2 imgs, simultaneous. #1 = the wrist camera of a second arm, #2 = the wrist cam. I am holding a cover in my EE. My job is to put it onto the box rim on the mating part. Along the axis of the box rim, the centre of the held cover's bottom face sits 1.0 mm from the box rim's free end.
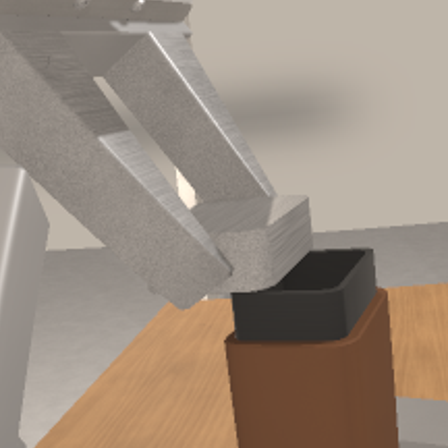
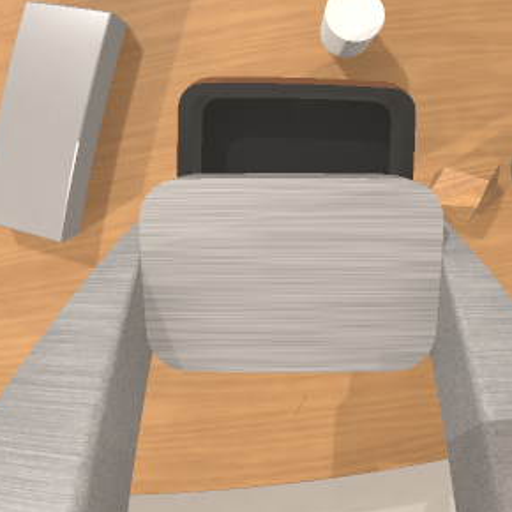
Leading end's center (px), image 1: (235, 267)
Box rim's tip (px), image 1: (306, 269)
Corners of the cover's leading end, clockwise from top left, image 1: (139, 294), (210, 248), (318, 243), (269, 292)
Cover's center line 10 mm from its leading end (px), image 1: (231, 231)
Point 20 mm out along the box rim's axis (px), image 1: (299, 195)
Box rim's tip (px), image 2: (296, 157)
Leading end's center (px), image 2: (291, 260)
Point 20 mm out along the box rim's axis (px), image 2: (297, 160)
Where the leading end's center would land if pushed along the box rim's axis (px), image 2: (291, 259)
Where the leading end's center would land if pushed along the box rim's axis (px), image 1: (236, 271)
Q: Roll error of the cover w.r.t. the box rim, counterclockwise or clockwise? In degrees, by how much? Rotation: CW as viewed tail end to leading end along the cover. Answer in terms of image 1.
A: Counterclockwise, 1°
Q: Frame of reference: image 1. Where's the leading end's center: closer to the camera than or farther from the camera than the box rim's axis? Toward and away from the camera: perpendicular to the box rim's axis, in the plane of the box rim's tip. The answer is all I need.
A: Farther
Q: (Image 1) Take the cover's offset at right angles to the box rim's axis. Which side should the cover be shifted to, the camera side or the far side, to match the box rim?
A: The camera side, 7 mm.
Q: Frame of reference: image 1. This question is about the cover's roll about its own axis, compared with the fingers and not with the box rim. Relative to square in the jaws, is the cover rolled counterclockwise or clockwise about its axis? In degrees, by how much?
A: 0°
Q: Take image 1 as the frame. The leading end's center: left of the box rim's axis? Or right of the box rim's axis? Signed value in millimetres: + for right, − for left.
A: -19
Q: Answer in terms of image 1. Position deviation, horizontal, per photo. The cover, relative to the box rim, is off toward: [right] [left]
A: Left
